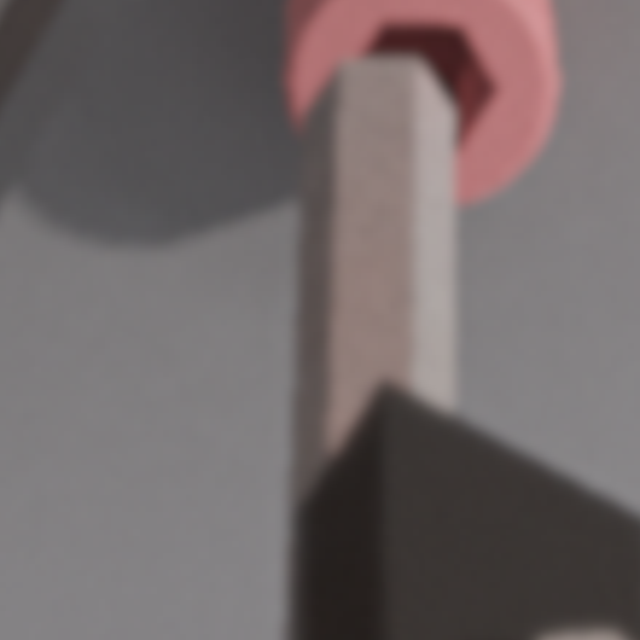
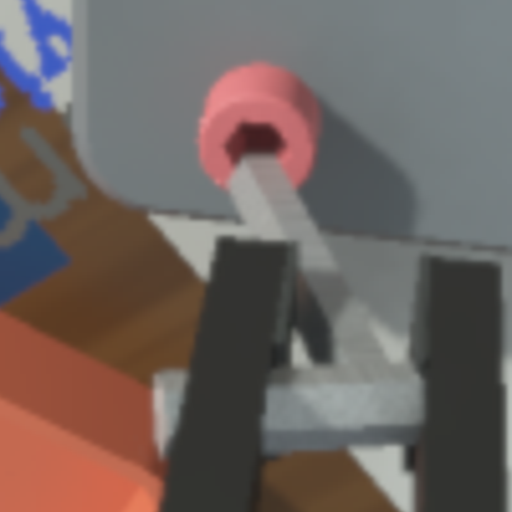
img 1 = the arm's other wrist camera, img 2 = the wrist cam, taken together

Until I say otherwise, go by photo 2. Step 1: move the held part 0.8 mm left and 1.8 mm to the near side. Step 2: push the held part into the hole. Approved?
No. Swing the held part's back end 15° left and 10° to the far side, pivoting on its tip. Then make that move, and slide it straight in.

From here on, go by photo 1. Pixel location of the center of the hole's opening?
(421, 87)

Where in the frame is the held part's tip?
(379, 105)

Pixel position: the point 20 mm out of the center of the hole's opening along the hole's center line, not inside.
(427, 269)

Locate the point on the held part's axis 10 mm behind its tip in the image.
(376, 254)

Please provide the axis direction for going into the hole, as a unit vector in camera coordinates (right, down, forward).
[-0.09, -0.58, 0.81]

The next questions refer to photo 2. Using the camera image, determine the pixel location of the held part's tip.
(258, 182)

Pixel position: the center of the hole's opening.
(256, 149)

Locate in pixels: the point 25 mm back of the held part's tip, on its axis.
(309, 281)

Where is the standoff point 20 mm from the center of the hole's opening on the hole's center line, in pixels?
(238, 246)

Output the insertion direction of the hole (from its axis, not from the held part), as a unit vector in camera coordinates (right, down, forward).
[0.02, -0.60, 0.80]

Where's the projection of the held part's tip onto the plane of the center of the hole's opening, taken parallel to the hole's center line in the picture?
(261, 166)

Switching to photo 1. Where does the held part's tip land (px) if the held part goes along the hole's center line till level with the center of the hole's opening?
(378, 75)
